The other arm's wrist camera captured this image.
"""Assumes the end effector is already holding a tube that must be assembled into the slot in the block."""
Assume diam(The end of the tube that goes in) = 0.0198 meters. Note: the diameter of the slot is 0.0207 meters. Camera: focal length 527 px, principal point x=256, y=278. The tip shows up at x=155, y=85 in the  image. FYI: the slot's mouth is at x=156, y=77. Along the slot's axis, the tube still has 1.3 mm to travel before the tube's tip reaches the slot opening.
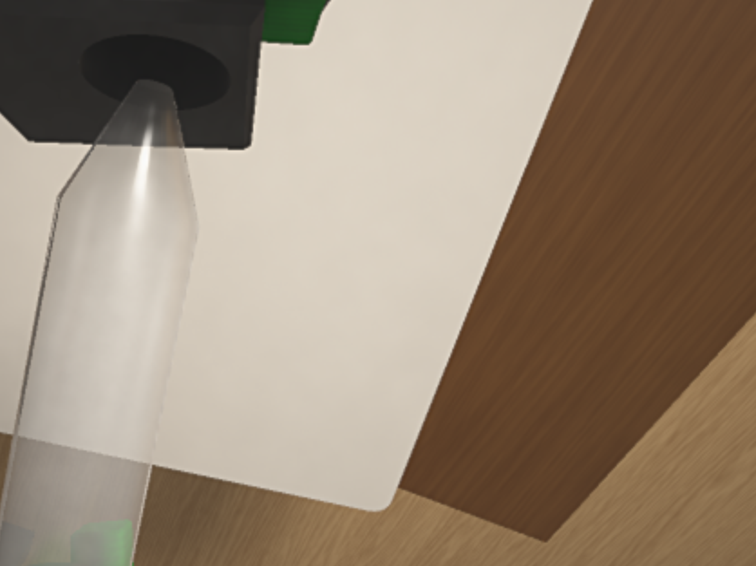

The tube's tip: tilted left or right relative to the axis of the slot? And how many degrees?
8° right
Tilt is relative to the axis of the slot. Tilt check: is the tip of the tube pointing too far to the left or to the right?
right
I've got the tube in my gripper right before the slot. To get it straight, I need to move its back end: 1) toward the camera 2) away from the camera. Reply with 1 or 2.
1
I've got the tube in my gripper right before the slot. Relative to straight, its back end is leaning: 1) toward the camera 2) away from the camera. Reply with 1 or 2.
2
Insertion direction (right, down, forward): [0.02, -0.99, 0.13]
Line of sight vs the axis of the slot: 63°
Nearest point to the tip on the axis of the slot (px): x=156, y=86
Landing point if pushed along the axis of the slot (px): x=155, y=77
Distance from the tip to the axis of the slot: 0.2 mm
